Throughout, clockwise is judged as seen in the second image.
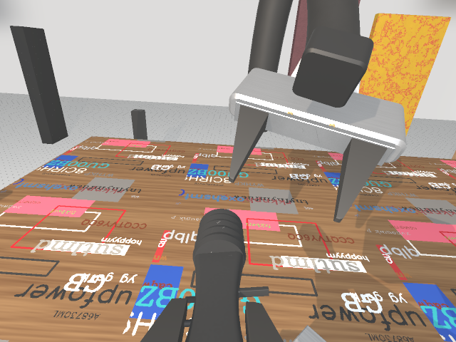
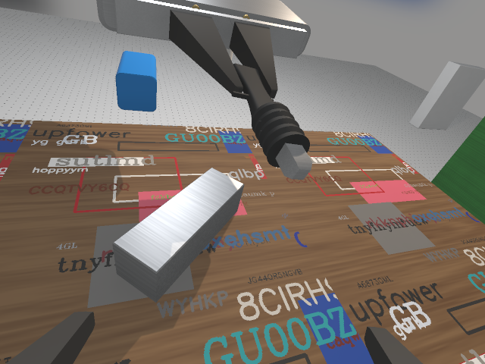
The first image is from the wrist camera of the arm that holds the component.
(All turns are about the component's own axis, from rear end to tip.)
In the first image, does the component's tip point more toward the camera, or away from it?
away
